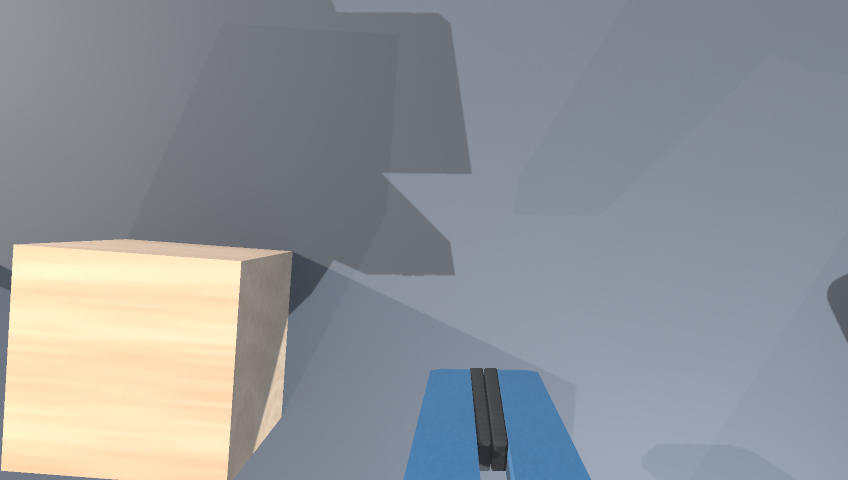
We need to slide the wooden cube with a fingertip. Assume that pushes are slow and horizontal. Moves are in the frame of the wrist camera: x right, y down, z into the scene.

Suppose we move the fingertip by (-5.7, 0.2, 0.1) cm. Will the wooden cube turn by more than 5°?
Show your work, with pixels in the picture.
The push goes from (482, 379) to (178, 391).
In the picture, it goes mostly left.
The center of mass is at (168, 344). Projected to the push's height, it's at (148, 353).
The push's line passes below the center of mass.
Pushing left, below the center of mass, turns it clockwise.
Answer: Yes.
